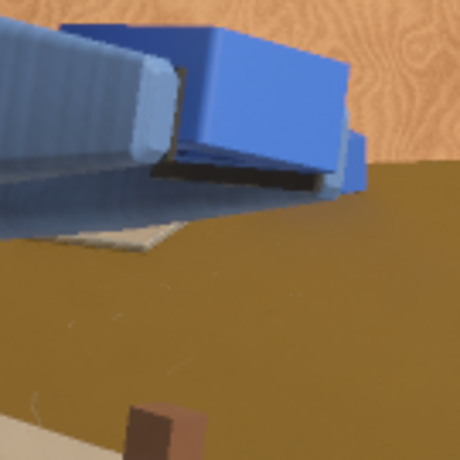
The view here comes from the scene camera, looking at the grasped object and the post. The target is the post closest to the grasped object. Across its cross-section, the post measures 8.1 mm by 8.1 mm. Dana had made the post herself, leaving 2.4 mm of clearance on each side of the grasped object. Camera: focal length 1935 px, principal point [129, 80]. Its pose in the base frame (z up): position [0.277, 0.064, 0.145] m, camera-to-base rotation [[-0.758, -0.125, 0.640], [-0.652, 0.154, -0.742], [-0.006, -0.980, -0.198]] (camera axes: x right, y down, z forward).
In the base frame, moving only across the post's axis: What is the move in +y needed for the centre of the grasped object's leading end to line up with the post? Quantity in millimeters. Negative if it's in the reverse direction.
+2.5

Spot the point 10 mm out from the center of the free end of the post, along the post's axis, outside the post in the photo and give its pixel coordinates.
[177, 342]

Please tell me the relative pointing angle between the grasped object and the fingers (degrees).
90.0°

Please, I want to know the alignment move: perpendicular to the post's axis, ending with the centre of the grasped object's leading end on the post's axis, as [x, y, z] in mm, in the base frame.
[-4.1, 2.5, 0.5]

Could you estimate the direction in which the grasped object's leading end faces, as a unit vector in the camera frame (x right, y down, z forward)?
[-0.13, 0.99, -0.10]

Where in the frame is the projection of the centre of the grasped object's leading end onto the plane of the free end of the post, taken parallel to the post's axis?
[158, 402]

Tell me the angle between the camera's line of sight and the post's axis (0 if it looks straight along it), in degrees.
78.2°

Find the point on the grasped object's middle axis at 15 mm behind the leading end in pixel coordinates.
[203, 52]

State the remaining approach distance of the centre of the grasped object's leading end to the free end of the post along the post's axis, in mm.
36.9 mm

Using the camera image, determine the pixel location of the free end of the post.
[168, 410]

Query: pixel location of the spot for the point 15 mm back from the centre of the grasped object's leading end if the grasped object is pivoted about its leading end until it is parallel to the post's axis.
[203, 52]

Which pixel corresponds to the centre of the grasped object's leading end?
[190, 153]

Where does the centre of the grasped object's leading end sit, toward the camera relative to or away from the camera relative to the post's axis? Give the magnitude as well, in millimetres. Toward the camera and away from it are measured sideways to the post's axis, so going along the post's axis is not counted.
Can't tell exactly from this view: somewhere between 2.0 mm away and 13.0 mm away. A closer look or another angle would help.

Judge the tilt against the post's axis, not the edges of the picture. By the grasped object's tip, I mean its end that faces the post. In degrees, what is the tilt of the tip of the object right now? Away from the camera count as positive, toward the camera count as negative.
-8.0°

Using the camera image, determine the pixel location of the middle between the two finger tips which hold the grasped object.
[255, 132]

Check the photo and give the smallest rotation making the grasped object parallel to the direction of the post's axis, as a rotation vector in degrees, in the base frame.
[-6, -5, -1]

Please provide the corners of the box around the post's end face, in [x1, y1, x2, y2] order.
[129, 401, 207, 419]

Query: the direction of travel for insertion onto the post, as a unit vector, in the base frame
[0.00, 0.20, -0.98]
